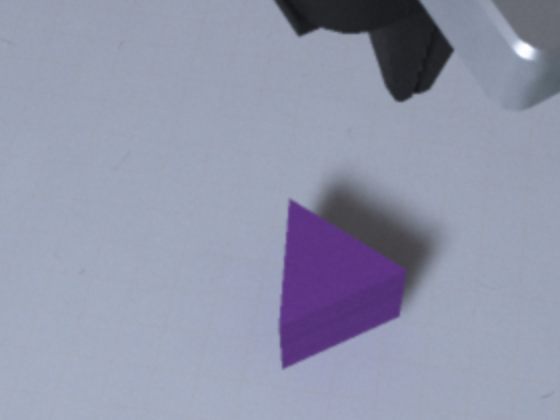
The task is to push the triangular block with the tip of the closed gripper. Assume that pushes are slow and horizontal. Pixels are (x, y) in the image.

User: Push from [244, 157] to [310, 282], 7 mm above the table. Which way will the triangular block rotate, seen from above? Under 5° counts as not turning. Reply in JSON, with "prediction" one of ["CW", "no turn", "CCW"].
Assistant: {"prediction": "no turn"}

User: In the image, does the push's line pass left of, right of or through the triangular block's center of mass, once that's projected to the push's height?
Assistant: Through it

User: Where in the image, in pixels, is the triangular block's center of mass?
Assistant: [324, 287]

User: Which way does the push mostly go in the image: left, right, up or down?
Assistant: down
